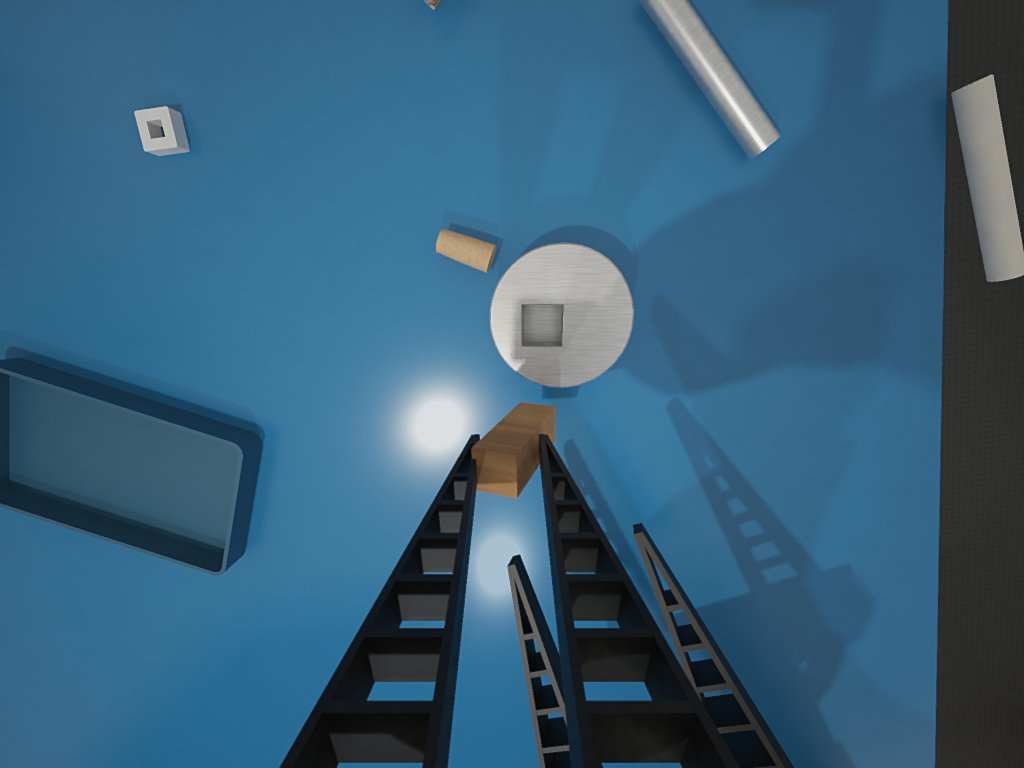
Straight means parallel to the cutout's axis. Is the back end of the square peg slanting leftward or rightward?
It slants leftward.
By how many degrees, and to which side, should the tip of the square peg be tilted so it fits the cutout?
17° to the left
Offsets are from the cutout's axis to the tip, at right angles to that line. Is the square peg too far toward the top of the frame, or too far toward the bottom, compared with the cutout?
Too far toward the bottom
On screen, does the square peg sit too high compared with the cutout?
No
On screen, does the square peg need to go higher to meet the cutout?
Yes
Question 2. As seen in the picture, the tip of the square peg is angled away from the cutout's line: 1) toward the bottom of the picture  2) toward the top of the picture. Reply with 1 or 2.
2
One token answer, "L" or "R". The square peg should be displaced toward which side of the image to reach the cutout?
R
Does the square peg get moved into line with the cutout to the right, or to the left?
right
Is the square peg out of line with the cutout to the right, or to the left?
left
